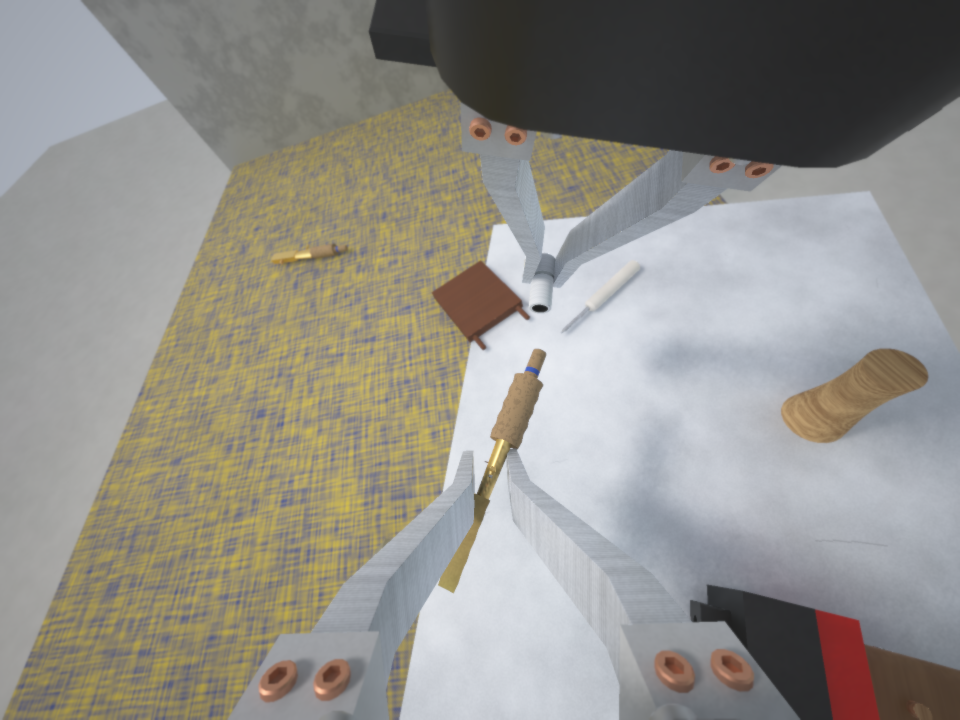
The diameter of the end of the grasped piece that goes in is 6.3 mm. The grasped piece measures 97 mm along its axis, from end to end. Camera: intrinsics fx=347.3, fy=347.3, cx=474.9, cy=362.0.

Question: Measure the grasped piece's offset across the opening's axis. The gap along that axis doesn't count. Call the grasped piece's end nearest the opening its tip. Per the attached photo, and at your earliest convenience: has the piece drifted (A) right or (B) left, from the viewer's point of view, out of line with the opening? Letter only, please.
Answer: A
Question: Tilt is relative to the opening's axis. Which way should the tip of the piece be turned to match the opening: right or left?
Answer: Left
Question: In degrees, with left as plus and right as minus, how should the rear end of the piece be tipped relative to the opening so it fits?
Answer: -15°
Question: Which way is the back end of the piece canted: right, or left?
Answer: It's canted left.
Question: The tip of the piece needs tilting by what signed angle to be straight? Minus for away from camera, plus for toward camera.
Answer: +3°
